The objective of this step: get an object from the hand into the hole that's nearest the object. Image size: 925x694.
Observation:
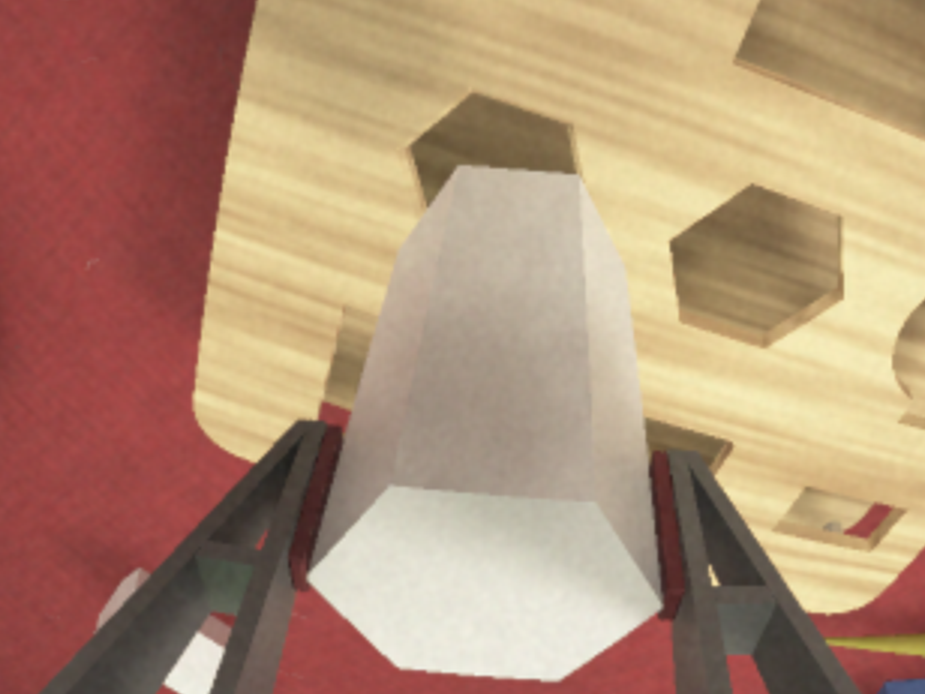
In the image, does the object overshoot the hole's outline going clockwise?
No.
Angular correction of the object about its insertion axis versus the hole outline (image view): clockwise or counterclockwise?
clockwise
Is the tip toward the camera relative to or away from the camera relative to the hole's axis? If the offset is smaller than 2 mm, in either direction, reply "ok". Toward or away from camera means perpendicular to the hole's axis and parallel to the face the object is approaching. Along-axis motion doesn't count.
Toward
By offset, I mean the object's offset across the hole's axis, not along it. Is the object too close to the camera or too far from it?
Too close
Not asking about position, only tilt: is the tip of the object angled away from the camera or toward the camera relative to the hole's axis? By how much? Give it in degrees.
1° away
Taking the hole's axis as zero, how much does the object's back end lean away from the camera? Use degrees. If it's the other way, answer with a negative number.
-1
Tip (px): (512, 258)
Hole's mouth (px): (493, 182)
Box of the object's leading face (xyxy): [405, 166, 619, 340]
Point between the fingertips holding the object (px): (495, 455)
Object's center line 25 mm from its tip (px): (501, 384)
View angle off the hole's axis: 28°
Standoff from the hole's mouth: 25.8 mm
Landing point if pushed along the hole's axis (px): (528, 169)
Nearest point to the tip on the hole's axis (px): (470, 272)
